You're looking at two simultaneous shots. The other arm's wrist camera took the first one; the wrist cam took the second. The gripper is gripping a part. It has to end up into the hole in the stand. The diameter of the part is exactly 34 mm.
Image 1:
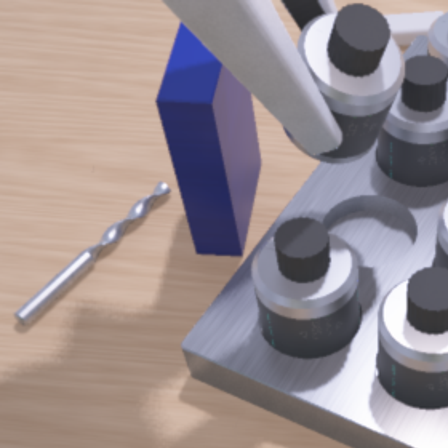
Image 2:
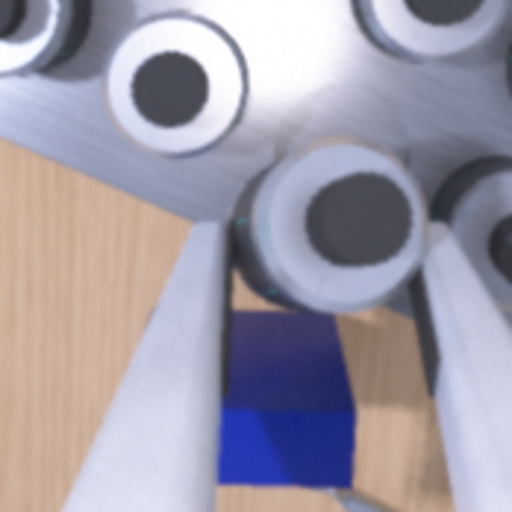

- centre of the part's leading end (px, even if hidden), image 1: [328, 123]
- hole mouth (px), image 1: [369, 229]
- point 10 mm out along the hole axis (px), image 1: [368, 210]
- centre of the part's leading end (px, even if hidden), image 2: [298, 235]
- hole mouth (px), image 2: [342, 152]
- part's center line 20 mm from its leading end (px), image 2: [323, 229]
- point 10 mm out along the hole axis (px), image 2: [345, 157]
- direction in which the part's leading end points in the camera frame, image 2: [-0.22, 0.07, 0.97]
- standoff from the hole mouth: 38.4 mm
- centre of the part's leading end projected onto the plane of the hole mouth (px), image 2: [294, 204]
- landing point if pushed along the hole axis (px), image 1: [333, 204]
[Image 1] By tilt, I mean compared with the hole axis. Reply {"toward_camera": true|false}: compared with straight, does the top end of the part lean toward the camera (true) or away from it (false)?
{"toward_camera": true}
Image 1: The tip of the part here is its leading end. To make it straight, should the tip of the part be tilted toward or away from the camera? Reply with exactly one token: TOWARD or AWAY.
TOWARD
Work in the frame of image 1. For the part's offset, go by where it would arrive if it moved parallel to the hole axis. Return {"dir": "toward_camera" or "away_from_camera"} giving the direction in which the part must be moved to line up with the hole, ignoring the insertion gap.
{"dir": "toward_camera"}
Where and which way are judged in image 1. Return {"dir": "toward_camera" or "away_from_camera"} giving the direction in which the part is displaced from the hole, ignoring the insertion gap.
{"dir": "away_from_camera"}
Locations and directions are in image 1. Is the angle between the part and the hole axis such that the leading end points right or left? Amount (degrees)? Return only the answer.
15 degrees left
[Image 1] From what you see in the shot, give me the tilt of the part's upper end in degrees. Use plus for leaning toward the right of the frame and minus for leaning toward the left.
15°
